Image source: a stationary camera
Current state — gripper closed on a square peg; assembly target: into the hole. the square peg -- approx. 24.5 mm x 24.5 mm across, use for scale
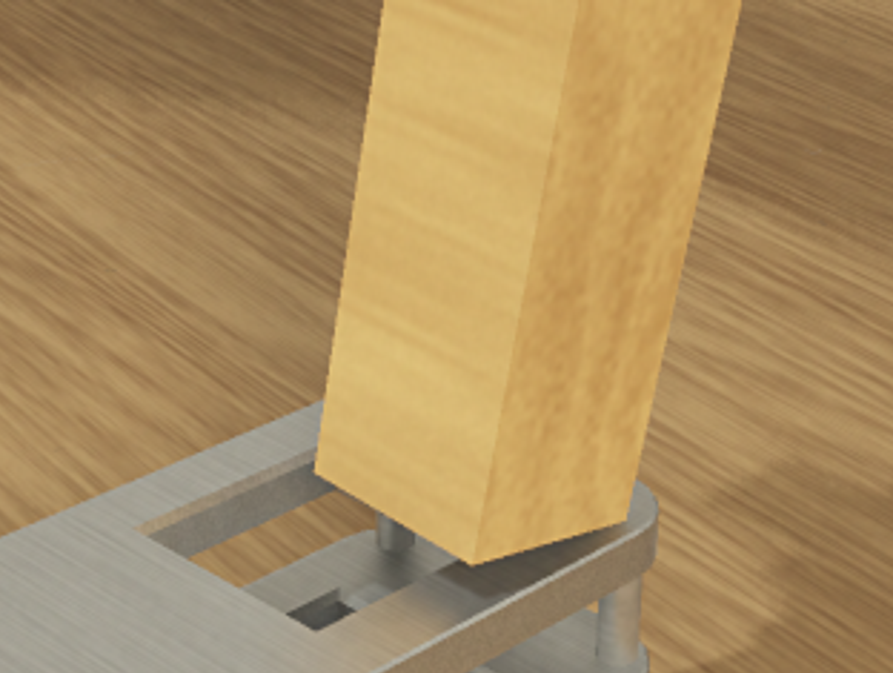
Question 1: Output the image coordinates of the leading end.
[470, 496]

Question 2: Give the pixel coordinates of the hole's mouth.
[325, 528]

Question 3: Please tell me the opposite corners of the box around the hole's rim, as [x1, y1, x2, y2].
[144, 444, 506, 624]

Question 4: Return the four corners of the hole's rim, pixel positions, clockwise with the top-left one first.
[144, 528], [333, 444], [506, 528], [316, 624]

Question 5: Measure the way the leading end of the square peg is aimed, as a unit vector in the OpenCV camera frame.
[-0.17, 0.86, 0.47]

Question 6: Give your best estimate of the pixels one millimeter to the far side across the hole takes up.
4.5

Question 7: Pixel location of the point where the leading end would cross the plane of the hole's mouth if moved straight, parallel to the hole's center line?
[470, 520]

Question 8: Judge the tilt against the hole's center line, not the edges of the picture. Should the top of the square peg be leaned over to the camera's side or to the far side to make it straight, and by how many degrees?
To the camera's side, 4.7 degrees.

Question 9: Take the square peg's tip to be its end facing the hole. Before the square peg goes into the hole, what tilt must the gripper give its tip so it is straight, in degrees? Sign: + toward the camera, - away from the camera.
-4.7°

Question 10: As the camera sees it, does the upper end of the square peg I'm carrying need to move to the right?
No

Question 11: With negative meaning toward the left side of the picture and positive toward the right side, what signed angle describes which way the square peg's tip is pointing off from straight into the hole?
-9.6°

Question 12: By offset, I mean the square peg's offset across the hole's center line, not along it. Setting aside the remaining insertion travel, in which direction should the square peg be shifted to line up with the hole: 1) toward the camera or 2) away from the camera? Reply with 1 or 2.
1

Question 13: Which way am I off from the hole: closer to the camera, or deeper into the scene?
Deeper into the scene.
